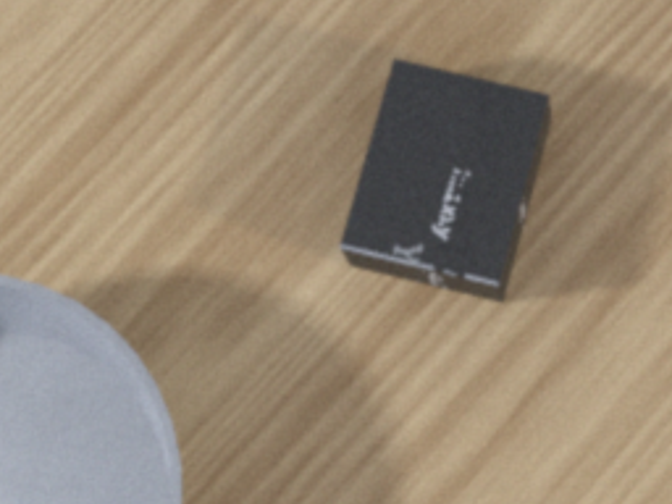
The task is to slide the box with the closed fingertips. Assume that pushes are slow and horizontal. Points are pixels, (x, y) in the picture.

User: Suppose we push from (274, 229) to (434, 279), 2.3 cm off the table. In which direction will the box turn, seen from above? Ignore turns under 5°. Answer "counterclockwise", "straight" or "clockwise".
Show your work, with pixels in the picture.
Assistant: In the picture, it goes mostly right.
The center of mass is at (448, 181). Projected to the push's height, it's at (447, 175).
The push's line passes below the center of mass.
Pushing right, below the center of mass, turns it counterclockwise.
Answer: counterclockwise
